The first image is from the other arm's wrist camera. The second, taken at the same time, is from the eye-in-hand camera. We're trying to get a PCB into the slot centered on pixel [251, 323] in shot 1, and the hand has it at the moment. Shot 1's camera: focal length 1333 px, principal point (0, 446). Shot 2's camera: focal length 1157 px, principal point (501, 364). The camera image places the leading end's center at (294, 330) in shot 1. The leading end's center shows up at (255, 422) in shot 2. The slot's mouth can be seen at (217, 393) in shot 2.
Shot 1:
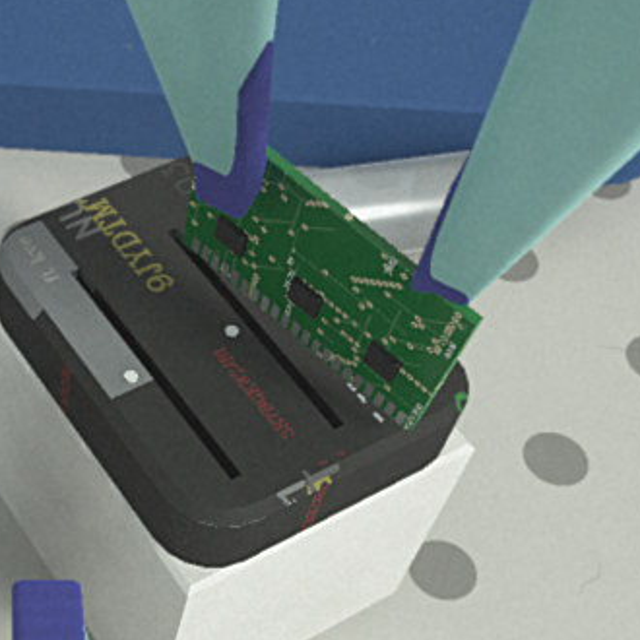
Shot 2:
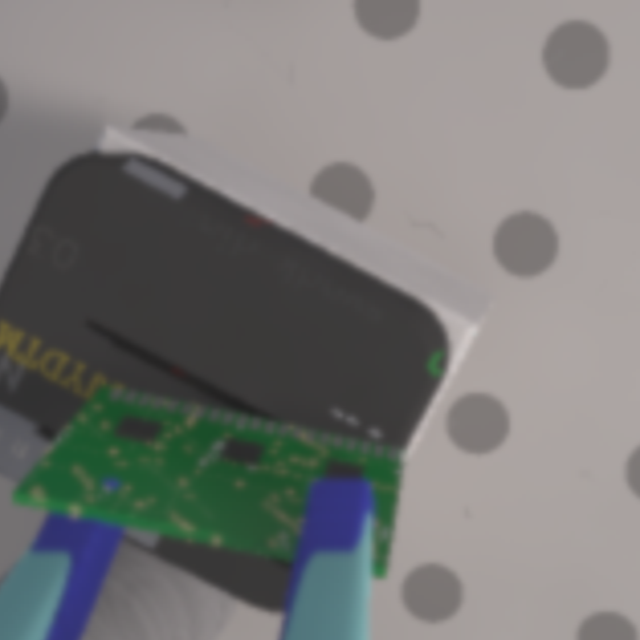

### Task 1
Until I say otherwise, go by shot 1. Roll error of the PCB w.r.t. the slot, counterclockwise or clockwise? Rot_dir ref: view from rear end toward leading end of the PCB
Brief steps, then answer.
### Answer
Across its leading end, its midline runs from (187, 240) to (409, 427)
Matched to the slot, that would run from (214, 221) to (381, 448)
So it's rolled about 14° counterclockwise
Answer: Counterclockwise
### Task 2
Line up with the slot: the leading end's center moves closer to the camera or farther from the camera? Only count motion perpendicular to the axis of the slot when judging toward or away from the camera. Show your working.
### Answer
Shot 1: leading end at (294, 330), slot at (251, 323)
Shot 2: leading end at (255, 422), slot at (217, 393)
Let g be the gap along the axis, d the offset away from shot 1's camera, and s the offset to the right in shot 1
s ≈ 6.6 mm
In shot 1 it looks 0.4 mm out along the axis: 0.65 g + 0.76 d - 0.02 s = 0.4
In shot 2 it looks 6.5 mm across the axis (down is positive): -0.95 d + 0.31 s = 6.5
Solving: g = 6.3 mm, d = -4.7 mm
Answer: Farther
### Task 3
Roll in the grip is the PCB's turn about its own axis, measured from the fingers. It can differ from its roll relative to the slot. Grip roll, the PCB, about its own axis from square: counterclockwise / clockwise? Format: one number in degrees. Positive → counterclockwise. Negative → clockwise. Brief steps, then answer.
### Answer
Across its leading end, its midline runs from (187, 240) to (409, 427)
Square in the fingers, that would run from (166, 263) to (429, 401)
So it's rolled about 14° clockwise
Answer: -14
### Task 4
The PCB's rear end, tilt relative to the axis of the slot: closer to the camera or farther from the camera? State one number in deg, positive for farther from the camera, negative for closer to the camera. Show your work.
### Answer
Leading end at (294, 330)
30 mm back along its center line: (333, 224)
If it were straight, that would be at (341, 185)
The difference has a component of 35.6 px closer to the camera
At about 5.47 px/mm, that's 35.6 / 5.47 = 6.5 mm
Its rear end leans asin(6.5 / 30) = 13° that way, so its leading end points farther from the camera
Answer: -13
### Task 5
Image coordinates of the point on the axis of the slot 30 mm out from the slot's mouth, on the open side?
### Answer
(289, 183)
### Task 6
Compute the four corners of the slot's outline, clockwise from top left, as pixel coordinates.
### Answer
(167, 231), (176, 227), (344, 424), (334, 429)
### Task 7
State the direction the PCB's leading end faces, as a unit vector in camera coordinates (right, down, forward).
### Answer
[0.04, 0.37, 0.93]
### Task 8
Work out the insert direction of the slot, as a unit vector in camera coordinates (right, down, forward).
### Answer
[-0.02, 0.56, 0.83]
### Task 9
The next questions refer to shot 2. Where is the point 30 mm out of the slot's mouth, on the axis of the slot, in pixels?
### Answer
(145, 437)
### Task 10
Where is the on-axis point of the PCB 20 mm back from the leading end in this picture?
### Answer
(226, 484)
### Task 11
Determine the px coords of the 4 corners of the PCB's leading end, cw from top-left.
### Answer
(105, 384), (404, 449), (402, 458), (103, 394)
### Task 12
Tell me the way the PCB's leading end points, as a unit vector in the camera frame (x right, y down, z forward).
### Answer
[-0.01, -0.36, 0.93]
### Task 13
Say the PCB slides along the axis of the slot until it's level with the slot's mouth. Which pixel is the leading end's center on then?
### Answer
(266, 413)
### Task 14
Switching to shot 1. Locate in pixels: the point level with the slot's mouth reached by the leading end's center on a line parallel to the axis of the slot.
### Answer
(286, 356)
